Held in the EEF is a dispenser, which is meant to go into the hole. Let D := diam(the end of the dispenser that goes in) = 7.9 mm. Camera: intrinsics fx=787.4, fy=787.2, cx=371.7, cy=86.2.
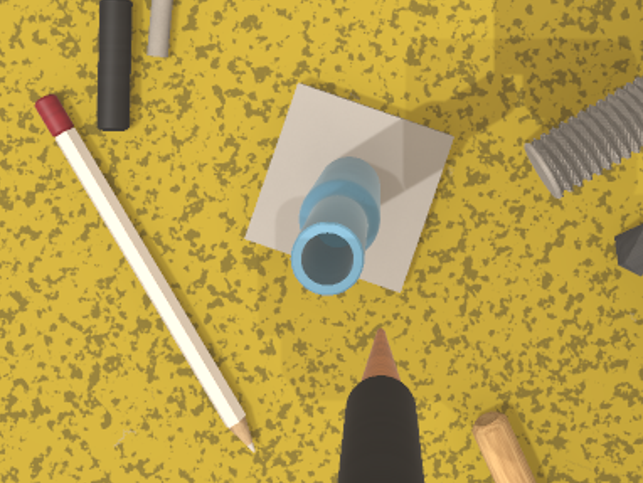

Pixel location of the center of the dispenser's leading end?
(380, 332)
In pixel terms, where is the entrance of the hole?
(327, 259)
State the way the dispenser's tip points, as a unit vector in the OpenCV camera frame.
[0.01, 0.00, 1.00]
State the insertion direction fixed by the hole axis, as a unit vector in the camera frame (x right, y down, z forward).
[0.01, 0.00, 1.00]
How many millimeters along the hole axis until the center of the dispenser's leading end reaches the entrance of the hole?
Hard to tell when looking along the axis: probably 0 to 4 mm. A side view would help.
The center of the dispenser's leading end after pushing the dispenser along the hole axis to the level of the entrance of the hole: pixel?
(380, 332)
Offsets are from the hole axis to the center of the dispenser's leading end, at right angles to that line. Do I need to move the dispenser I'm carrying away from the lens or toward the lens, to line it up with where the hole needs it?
I need to move it toward the lens.
